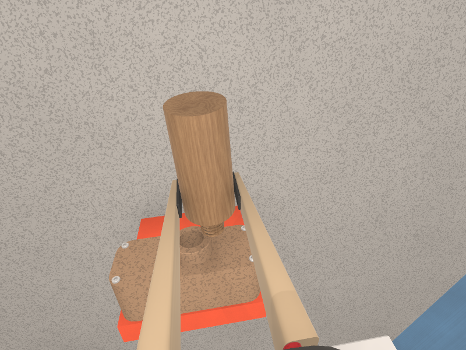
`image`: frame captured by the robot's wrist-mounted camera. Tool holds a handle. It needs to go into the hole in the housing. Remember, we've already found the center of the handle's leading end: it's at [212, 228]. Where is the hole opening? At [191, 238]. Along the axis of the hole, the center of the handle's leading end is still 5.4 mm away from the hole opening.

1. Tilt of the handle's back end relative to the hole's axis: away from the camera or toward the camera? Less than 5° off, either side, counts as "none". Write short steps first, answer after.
Leading end at [212, 228]
50 mm back along its center line: [204, 167]
If it were straight, that would be at [204, 162]
The difference has a component of 4.8 px toward the camera
At about 0.8 px/mm, that's 4.8 / 0.8 = 6.0 mm
Its back end leans asin(6.0 / 50) = 7° that way, so its leading end points away from the camera
=> toward
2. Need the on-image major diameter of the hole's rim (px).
26 px
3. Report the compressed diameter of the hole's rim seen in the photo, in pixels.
17 px
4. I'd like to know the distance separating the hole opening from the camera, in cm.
19.5 cm
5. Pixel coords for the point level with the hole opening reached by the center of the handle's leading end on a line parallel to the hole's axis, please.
[213, 234]
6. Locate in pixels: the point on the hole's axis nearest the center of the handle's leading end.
[190, 232]
